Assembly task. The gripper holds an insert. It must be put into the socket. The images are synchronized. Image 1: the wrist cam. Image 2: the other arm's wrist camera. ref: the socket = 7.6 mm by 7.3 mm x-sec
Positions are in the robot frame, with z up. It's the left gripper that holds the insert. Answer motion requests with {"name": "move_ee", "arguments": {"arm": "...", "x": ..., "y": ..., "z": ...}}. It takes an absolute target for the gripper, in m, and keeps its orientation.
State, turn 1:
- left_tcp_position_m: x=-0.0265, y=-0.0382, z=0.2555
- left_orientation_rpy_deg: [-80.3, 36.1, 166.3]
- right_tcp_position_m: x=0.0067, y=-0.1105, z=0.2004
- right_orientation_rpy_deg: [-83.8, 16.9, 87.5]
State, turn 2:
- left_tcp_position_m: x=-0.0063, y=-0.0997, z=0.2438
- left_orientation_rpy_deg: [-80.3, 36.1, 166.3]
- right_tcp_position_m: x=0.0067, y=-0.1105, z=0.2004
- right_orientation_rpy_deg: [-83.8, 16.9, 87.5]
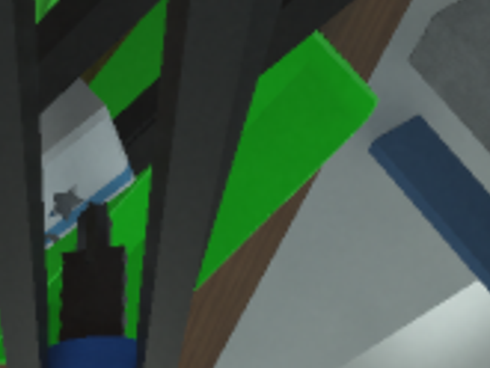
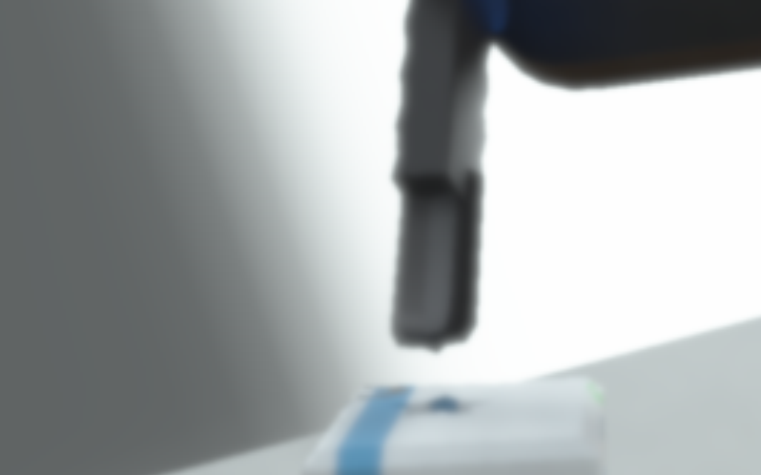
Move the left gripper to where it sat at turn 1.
{"name": "move_ee", "arguments": {"arm": "left", "x": -0.0265, "y": -0.0382, "z": 0.2555}}
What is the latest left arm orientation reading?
[-80.3, 36.1, 166.3]
